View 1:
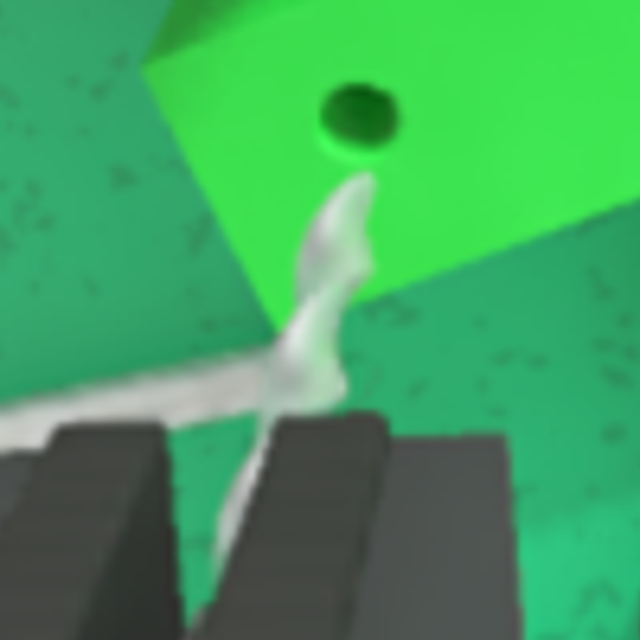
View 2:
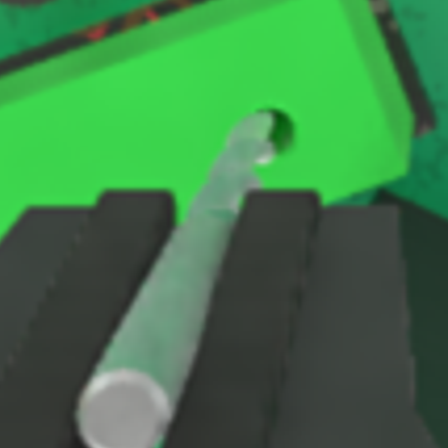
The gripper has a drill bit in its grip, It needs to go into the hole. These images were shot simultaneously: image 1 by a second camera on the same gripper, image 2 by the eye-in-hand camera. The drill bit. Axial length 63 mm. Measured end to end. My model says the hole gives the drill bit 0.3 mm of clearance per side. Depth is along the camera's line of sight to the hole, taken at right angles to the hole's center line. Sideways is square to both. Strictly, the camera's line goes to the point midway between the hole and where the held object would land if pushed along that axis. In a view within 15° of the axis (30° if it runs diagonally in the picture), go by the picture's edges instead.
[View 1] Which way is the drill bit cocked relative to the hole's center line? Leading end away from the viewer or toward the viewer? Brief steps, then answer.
If it were straight, the drill bit would be seen about 28° from end-on
It's seen about 34° from end-on
Its rear end leans 34 - 28 = 6° away from the viewer, so its leading end points toward the viewer
So: Toward
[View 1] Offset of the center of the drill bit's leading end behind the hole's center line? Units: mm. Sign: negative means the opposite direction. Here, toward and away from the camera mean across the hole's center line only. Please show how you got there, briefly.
View 1: leading end at (353, 201), hole at (358, 122)
View 2: leading end at (257, 133), hole at (269, 132)
Let g be the gap along the axis, d the offset away from view 1's camera, and s the offset to the right in view 1
s ≈ 0.8 mm
In view 1 it looks 4.5 mm out along the axis: 0.43 g + 0.9 d - 0.01 s = 4.5
In view 2 it looks 0.5 mm out along the axis: 0.34 g - 0.93 d + 0.11 s = 0.5
Solving: g = 6.5 mm, d = 1.9 mm
So: 1.9
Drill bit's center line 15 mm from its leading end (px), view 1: (310, 358)
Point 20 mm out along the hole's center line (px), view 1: (316, 283)
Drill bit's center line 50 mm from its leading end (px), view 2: (165, 325)
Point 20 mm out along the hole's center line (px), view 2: (236, 211)
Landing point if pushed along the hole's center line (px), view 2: (267, 111)
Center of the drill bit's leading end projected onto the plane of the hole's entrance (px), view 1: (364, 153)
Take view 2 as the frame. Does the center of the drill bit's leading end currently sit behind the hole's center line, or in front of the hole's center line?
In front
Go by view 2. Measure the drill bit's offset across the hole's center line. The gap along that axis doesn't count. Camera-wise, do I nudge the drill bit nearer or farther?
farther
